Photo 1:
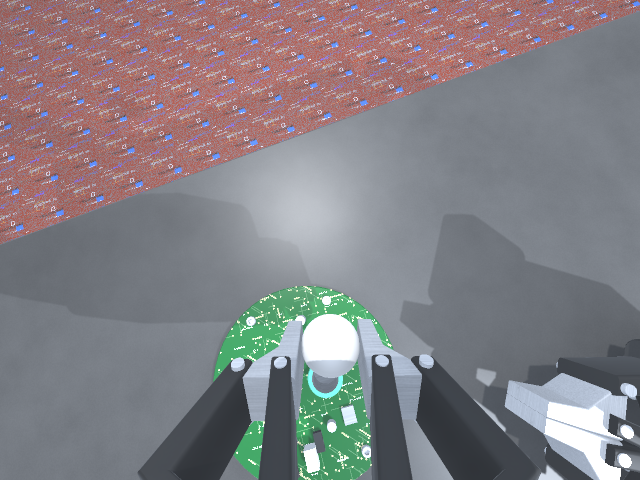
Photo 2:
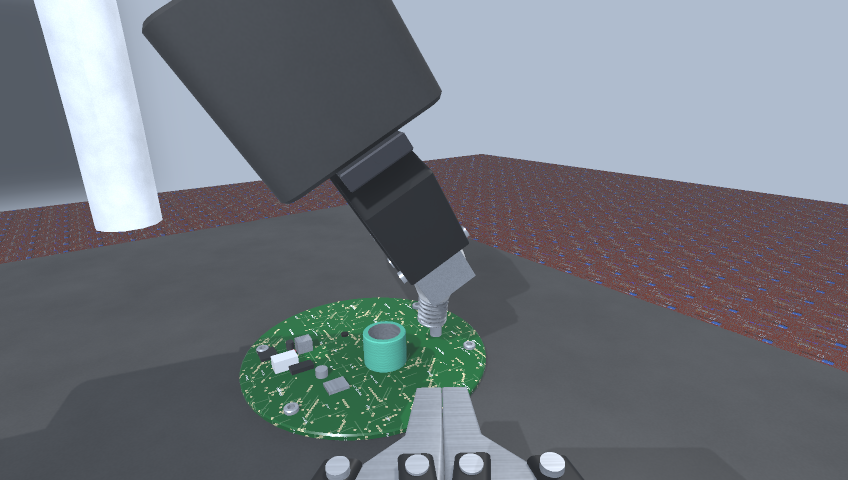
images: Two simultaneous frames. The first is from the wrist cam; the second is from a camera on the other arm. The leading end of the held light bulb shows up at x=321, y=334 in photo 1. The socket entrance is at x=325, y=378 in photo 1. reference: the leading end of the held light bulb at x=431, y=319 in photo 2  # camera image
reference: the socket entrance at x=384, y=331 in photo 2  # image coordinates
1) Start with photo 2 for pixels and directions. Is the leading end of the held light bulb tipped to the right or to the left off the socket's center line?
Left
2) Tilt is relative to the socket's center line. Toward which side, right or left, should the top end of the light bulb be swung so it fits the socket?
left
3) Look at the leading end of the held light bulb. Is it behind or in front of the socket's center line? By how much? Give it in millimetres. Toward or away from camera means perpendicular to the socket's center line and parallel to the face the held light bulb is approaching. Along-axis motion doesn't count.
7.4 mm behind
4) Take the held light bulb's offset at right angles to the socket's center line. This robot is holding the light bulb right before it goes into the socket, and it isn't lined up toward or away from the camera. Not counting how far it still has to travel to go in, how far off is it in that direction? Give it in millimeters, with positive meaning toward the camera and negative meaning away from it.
-7.4 mm
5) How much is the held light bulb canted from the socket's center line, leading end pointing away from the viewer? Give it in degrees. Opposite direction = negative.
8.6
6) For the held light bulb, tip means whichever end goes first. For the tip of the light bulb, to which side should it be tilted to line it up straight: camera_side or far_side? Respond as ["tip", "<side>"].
["tip", "camera_side"]
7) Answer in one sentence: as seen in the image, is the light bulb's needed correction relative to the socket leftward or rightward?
Its needed correction is leftward.
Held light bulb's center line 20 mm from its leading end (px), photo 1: x=326, y=340
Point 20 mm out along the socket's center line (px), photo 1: x=324, y=393
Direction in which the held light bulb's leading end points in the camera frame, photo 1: [-0.13, 0.23, 0.96]
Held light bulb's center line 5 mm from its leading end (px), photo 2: x=432, y=310
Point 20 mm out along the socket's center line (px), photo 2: x=382, y=290
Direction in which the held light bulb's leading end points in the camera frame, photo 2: [-0.06, 0.89, 0.45]
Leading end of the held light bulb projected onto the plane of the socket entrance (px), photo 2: x=431, y=321
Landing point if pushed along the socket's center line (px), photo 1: x=321, y=334
